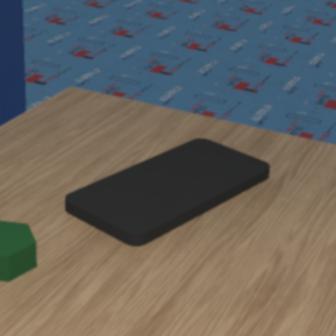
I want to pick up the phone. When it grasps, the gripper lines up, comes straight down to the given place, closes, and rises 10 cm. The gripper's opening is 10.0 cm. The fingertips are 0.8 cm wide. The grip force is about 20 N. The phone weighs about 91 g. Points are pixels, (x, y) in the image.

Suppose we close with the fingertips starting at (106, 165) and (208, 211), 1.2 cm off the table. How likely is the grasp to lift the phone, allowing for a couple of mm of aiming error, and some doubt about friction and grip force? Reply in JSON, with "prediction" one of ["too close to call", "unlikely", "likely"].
{"prediction": "unlikely"}
